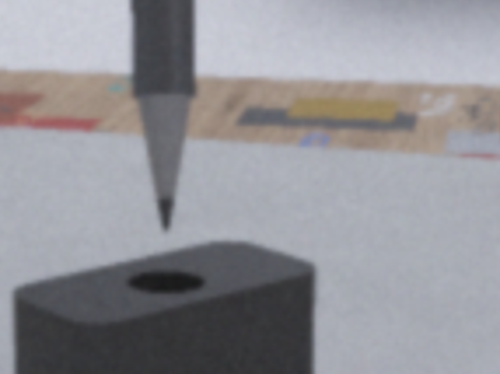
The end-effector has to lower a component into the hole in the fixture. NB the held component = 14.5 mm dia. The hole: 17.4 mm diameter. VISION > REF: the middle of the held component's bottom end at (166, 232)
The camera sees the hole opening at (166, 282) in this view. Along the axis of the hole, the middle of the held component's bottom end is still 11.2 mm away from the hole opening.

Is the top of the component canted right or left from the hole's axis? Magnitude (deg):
0.8° left
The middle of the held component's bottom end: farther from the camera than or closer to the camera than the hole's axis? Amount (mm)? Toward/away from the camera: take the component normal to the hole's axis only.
Hard to tell from this view: somewhere between 8 mm closer and 3 mm farther. A closer look or another angle would help.
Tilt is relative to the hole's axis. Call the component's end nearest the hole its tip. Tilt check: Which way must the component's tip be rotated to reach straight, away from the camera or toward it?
The tip must be rotated 17.7° away from the camera.
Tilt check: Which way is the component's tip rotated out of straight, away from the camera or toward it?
The tip is rotated 17.7° toward the camera.
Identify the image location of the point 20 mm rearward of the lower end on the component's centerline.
(164, 141)
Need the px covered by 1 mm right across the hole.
4.5
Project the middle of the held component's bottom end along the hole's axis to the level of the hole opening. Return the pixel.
(166, 281)
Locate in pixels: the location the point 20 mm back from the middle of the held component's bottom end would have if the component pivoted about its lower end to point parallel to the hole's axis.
(166, 143)
